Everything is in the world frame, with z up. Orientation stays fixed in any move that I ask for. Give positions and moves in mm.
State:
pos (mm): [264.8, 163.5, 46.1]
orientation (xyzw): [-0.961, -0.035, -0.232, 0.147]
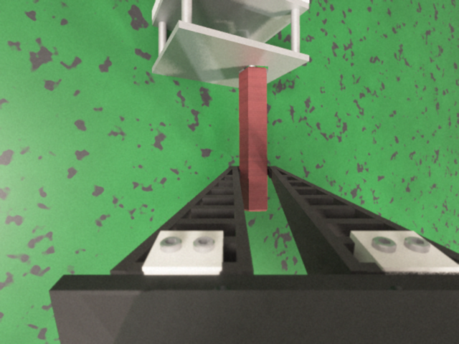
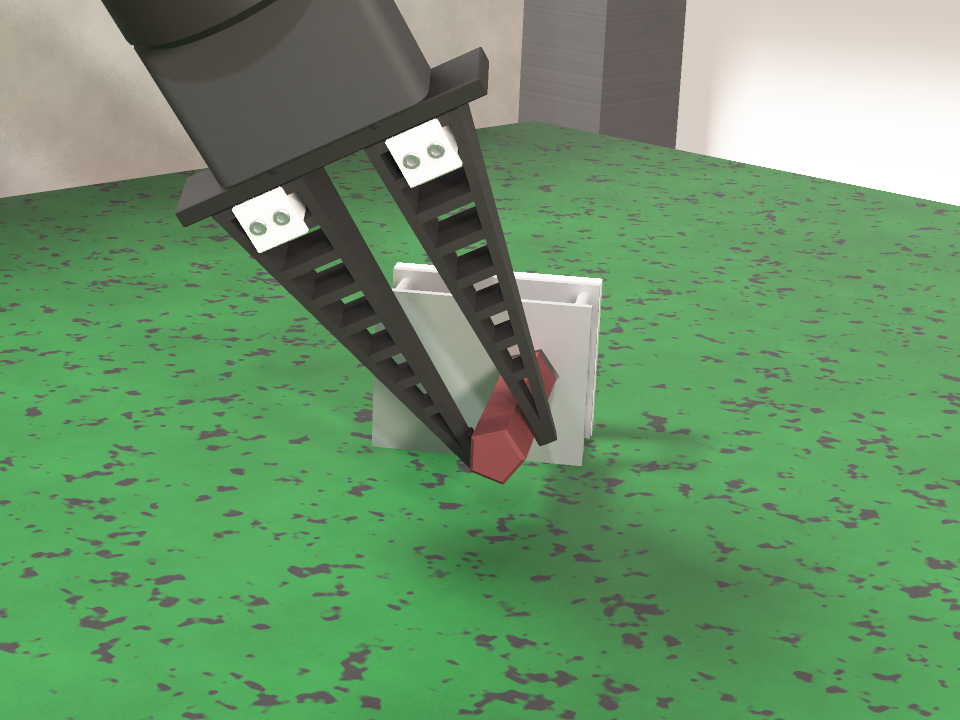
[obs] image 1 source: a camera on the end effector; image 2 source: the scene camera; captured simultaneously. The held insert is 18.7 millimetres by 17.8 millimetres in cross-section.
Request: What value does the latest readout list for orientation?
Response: [-0.961, -0.035, -0.232, 0.147]
